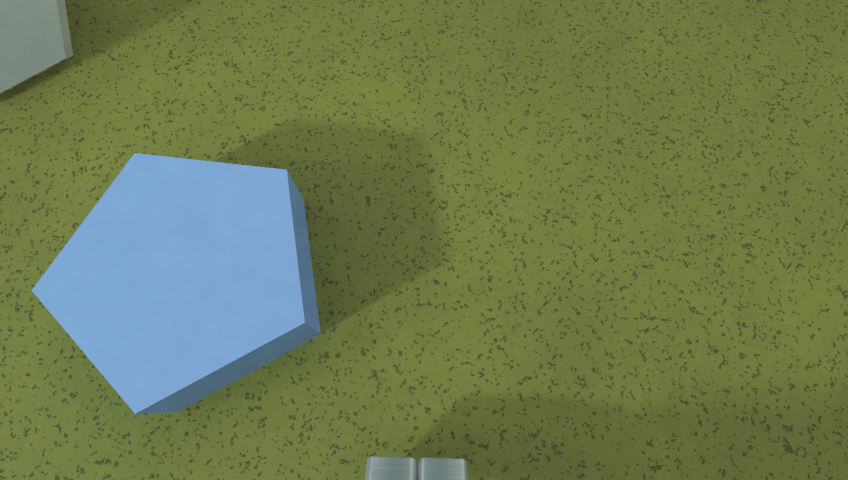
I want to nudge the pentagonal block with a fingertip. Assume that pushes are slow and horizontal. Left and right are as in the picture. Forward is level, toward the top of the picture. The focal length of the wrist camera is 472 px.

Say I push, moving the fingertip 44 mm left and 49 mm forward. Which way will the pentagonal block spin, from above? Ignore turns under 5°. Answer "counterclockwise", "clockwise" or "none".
counterclockwise
